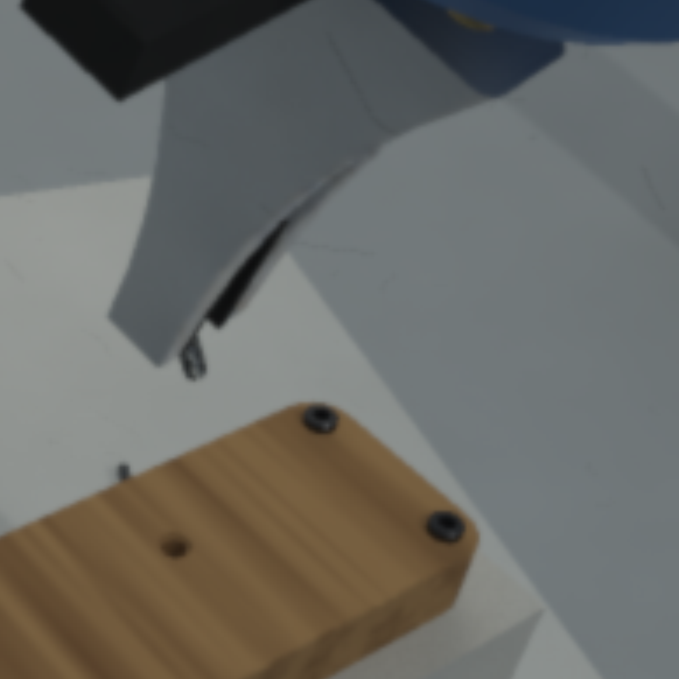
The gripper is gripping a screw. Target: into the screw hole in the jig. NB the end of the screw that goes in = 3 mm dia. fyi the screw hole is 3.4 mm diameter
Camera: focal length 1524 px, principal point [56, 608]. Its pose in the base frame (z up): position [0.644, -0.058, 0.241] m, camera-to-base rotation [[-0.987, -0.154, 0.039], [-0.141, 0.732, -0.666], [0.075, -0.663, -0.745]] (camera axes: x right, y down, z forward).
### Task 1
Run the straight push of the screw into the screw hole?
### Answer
Not yet. Tilt the screw's rear end 12° right and 25° to the far side, pivoting on its bottom. Move the screw 1.5 mm right and 0.9 mm to the near side. Then slide it straight in.
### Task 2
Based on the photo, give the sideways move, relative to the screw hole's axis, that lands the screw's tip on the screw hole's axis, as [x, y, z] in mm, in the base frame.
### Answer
[-1.5, 1.0, 0.0]
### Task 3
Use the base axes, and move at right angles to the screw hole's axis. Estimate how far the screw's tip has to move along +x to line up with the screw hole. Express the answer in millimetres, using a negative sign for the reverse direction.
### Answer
-1.5
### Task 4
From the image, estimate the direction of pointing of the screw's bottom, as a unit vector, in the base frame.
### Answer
[-0.23, -0.40, -0.89]
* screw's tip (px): [195, 370]
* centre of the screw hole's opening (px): [174, 545]
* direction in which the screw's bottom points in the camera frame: [0.22, 0.33, 0.92]
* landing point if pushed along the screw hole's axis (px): [164, 538]
